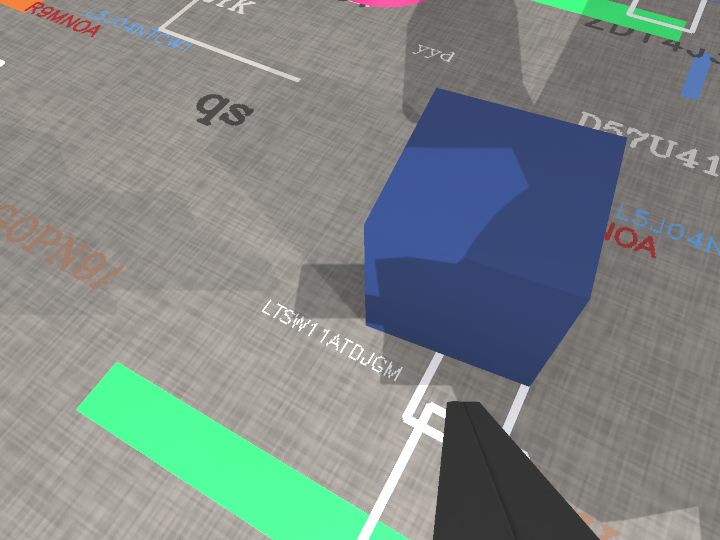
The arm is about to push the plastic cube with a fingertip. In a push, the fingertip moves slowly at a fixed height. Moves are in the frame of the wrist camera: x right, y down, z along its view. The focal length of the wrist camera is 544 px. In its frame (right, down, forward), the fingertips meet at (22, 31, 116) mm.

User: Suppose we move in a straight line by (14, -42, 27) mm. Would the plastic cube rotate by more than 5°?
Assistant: No.

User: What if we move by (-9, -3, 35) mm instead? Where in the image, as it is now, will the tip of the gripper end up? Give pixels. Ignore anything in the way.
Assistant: (404, 369)

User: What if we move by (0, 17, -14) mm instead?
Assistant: (475, 525)

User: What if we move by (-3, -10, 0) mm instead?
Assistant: (447, 368)

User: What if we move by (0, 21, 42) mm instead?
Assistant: (434, 447)

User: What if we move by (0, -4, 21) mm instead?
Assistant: (446, 374)

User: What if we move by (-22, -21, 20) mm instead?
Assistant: (357, 306)
